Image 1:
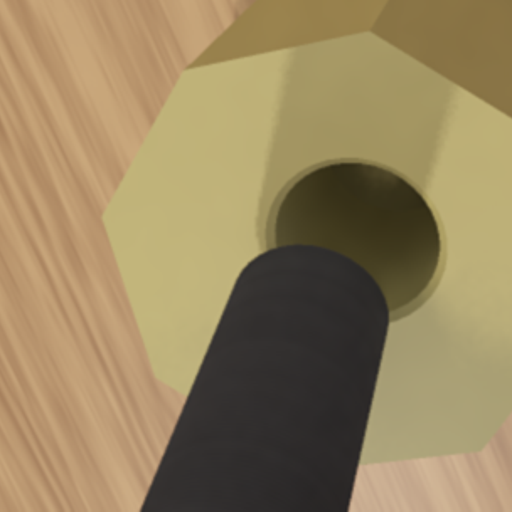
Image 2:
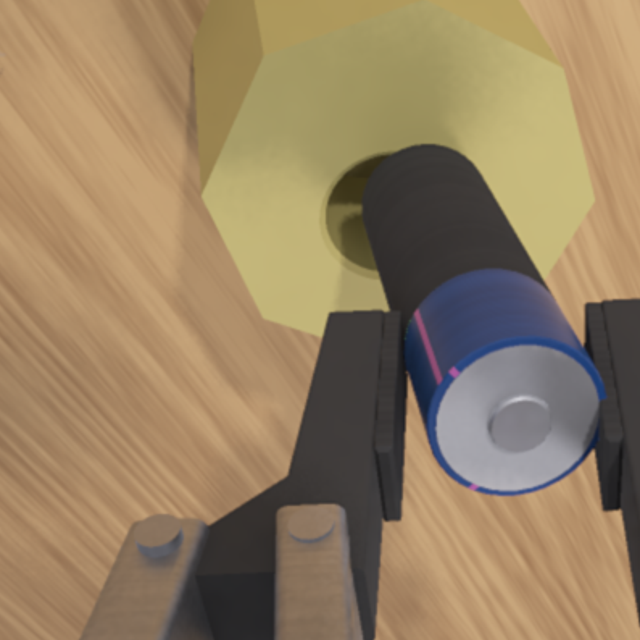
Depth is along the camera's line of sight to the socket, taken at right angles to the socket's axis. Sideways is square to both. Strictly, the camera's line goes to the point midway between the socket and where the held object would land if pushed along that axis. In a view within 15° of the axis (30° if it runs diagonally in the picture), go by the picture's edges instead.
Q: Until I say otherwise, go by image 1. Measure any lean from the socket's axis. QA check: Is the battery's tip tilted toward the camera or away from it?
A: The tip is tilted 8.0° toward the camera.
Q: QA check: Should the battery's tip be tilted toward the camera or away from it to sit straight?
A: The tip should be tilted 8.0° away from the camera.
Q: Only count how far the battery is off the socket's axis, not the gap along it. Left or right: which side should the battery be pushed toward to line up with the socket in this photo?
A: right
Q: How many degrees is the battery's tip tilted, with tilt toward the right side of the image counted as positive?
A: -3.8°
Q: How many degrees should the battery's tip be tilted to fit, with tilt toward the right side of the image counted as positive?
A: 3.8°
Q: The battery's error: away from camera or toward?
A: Away from the camera.
